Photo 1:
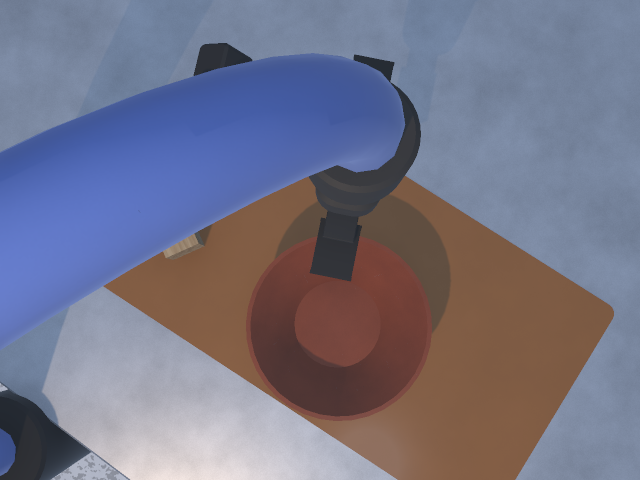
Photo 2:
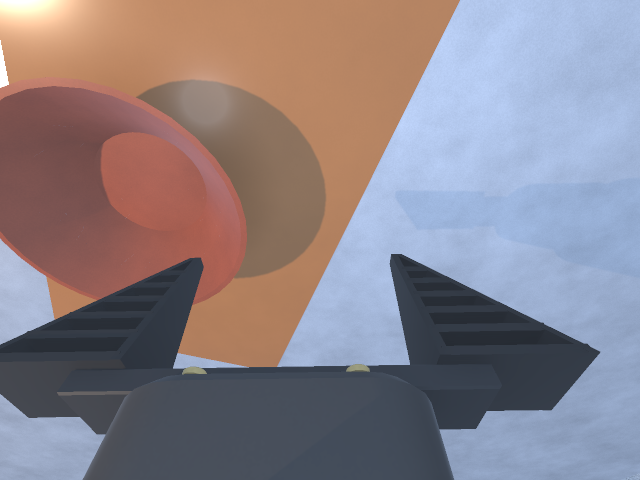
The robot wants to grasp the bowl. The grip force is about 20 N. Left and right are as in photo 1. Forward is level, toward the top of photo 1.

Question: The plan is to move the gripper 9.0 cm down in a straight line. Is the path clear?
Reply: No.
